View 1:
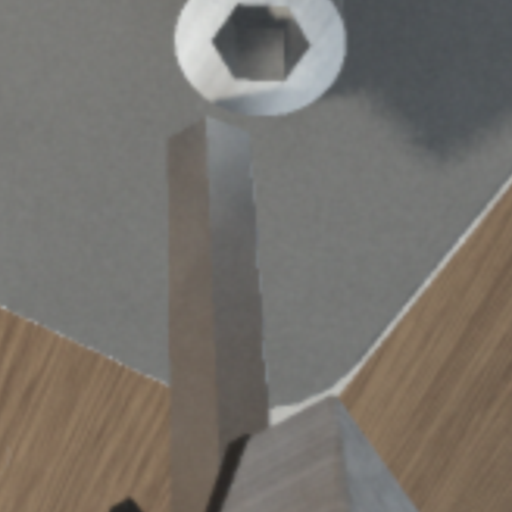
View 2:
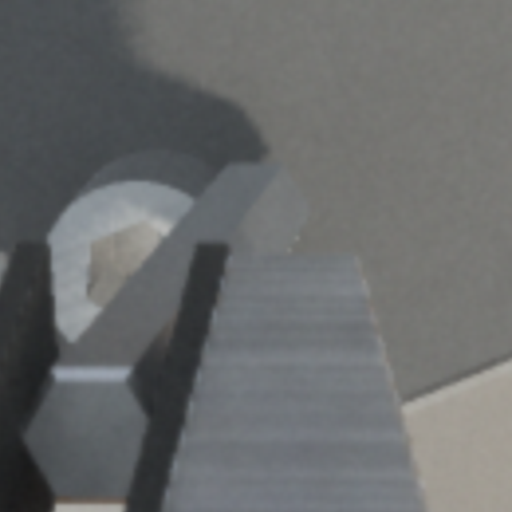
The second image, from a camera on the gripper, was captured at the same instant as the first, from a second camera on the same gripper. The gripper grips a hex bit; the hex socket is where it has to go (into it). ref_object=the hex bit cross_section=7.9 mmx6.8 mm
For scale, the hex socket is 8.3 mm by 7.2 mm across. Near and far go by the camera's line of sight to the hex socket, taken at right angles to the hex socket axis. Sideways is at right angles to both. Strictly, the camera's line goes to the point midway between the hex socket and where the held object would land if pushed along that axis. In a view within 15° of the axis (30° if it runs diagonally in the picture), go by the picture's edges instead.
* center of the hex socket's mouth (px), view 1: (260, 43)
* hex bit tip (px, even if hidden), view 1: (210, 152)
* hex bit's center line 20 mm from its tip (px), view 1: (215, 292)
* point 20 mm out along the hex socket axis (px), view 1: (259, 170)
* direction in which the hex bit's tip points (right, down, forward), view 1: [-0.16, -0.57, 0.80]
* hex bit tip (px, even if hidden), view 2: (257, 209)
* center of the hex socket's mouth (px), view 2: (138, 276)
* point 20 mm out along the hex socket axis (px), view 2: (88, 358)
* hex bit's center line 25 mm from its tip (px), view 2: (201, 287)
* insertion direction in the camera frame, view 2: [0.01, -0.14, 0.99]
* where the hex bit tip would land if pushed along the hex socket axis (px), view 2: (260, 203)
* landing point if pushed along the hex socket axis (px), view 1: (210, 141)
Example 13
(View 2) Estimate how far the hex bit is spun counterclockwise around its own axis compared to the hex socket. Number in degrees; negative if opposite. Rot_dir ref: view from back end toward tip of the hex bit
-23
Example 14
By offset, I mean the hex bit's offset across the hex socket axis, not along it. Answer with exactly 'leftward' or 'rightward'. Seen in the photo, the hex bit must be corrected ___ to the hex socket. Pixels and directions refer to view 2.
leftward
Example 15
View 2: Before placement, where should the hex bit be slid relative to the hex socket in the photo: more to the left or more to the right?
It should be slid more to the left.
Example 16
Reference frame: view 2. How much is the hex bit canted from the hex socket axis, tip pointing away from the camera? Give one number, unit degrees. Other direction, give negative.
2
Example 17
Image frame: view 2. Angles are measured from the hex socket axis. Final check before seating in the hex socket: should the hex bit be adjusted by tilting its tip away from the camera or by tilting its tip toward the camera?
It should be adjusted by tilting its tip 2° toward the camera.
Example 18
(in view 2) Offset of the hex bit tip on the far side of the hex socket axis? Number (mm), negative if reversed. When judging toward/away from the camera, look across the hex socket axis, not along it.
-9
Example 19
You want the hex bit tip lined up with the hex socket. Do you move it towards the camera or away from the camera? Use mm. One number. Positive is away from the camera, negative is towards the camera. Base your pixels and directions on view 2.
9
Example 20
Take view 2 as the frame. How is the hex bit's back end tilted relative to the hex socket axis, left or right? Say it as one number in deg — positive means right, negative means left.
-3
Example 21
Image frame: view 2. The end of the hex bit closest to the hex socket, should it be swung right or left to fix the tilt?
It should be swung left.
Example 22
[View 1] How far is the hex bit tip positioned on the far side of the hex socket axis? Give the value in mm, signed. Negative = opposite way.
10
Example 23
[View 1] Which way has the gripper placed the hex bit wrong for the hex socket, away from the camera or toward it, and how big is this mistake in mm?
Away from the camera, 10 mm.
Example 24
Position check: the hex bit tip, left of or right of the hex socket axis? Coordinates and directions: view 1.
left
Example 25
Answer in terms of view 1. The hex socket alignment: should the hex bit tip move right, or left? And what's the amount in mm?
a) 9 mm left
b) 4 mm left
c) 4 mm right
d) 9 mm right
c
